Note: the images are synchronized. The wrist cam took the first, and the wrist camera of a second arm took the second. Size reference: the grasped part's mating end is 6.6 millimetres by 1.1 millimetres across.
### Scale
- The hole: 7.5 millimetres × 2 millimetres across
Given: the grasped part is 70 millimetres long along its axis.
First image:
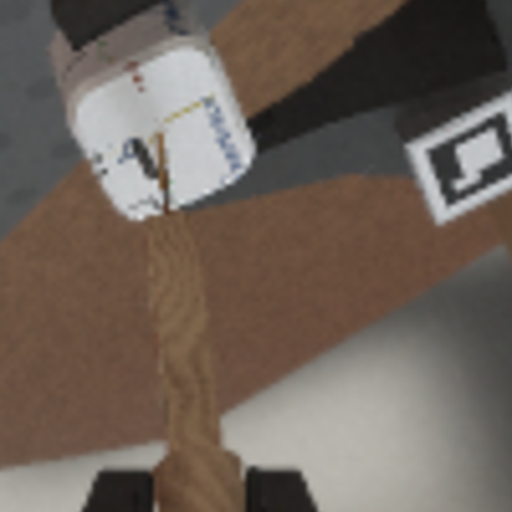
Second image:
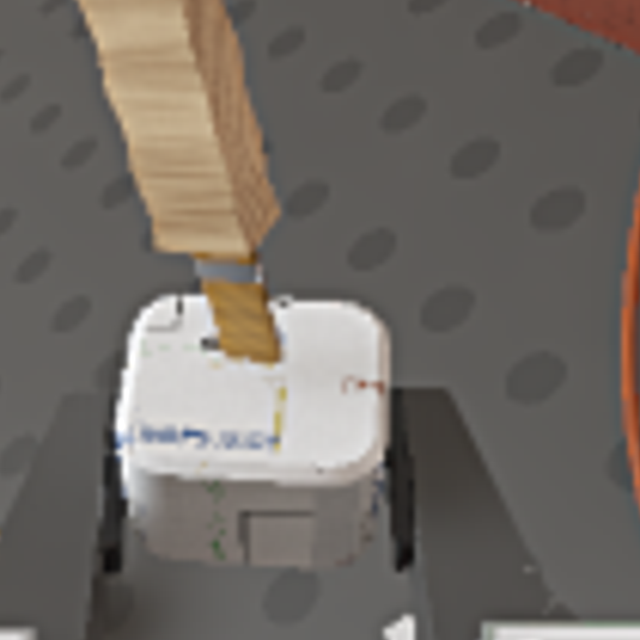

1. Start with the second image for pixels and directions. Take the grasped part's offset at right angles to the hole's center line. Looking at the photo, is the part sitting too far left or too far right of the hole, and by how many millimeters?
Too far right, 1.4 mm
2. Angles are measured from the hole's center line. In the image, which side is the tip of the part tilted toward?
Right
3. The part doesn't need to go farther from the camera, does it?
Yes, it does.
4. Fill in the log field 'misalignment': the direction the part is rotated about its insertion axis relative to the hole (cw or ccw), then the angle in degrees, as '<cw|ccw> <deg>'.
cw 19
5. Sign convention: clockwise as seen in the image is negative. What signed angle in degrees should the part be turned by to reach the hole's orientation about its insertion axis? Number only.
19
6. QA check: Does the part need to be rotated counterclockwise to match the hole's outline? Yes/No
Yes
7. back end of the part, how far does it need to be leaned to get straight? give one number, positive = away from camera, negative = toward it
-14°
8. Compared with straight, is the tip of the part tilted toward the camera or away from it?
The tip is tilted 14° toward the camera.
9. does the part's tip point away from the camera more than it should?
no
